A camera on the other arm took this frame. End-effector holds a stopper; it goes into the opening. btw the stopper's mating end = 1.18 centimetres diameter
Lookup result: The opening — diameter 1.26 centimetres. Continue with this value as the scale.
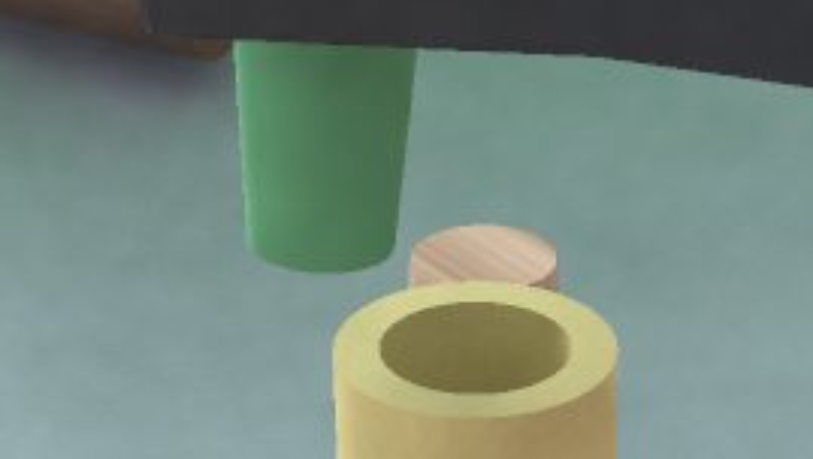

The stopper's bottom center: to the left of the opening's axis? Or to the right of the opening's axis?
left
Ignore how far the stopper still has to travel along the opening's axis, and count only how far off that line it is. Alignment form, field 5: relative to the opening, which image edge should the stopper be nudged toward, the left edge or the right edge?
Right edge
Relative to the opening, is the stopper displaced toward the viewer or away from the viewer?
Away from the viewer
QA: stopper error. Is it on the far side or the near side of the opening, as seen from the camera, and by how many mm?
Far side, 1 mm
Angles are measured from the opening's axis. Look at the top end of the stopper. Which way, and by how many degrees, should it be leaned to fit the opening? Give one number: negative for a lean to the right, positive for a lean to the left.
+3.7°
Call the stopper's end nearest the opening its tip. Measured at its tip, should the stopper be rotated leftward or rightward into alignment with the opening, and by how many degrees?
Rightward, 3.7°
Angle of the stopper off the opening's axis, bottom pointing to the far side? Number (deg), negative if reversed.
-2.1
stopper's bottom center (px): (321, 242)
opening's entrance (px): (475, 346)
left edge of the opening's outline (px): (378, 348)
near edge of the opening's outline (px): (479, 394)
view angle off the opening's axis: 61.5°
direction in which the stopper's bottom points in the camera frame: [-0.09, 0.84, 0.54]
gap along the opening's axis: 7 mm
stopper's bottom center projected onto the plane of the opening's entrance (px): (326, 341)
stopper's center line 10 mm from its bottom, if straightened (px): (314, 95)
